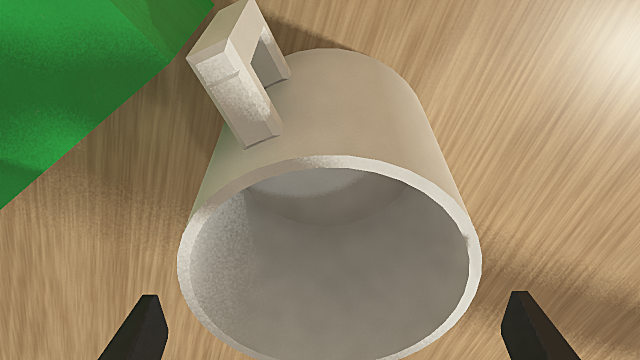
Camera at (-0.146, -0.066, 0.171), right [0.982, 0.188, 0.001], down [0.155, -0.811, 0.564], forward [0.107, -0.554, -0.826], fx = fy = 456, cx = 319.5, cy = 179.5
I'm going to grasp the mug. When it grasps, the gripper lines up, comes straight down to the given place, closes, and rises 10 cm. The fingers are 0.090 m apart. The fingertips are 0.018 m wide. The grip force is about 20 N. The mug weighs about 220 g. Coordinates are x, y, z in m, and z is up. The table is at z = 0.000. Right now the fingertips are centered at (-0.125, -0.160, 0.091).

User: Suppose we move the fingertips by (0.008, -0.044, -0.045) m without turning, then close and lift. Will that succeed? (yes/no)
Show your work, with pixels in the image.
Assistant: Open fingertips: (215, 295) and (439, 293)
Their height above the table: 0.046 m
Way in: clear.
The fingers overlap it by 0.032 m from their tips.
They meet a corner or a slope.
That's too steep for friction to hold.
Answer: no

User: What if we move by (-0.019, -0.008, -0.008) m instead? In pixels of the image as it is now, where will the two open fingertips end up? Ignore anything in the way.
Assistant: (103, 300) and (421, 297)

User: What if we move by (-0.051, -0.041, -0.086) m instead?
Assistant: (103, 205) and (300, 203)

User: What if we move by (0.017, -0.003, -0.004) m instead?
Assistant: (228, 315) and (552, 312)
